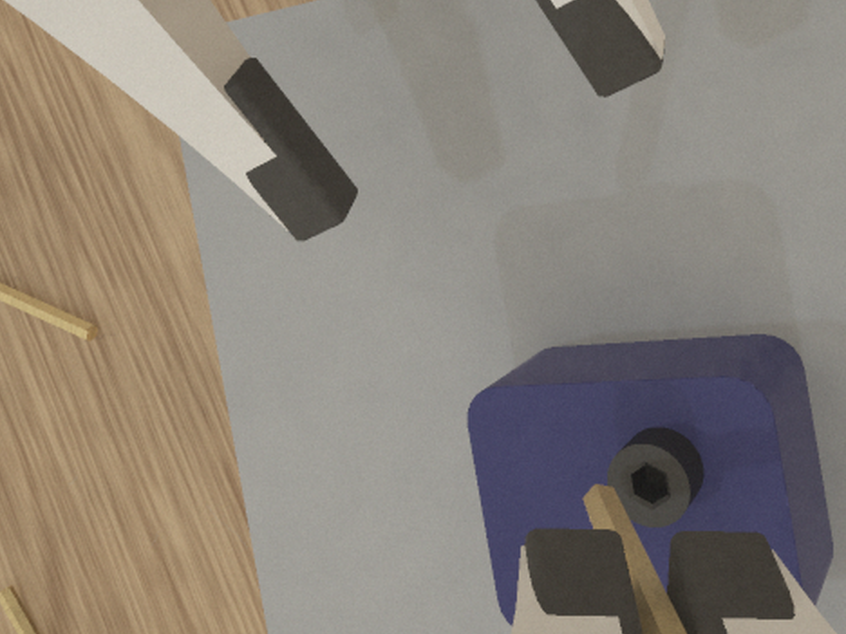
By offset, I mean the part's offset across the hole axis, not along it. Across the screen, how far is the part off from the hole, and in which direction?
4 mm to the left

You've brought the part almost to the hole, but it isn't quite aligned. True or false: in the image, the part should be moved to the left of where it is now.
False

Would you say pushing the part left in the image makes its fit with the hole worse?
Yes

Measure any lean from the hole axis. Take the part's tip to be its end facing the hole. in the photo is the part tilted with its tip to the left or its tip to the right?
left

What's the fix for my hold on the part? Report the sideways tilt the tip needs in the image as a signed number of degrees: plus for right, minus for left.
25.8°

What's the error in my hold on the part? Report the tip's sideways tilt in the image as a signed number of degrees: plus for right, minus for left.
-25.8°

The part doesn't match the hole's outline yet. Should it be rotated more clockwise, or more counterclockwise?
It should be rotated more clockwise.

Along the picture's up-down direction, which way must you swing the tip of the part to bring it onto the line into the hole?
Upward

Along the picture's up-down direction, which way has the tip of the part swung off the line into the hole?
Downward

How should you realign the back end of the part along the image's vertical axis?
Tilt it down
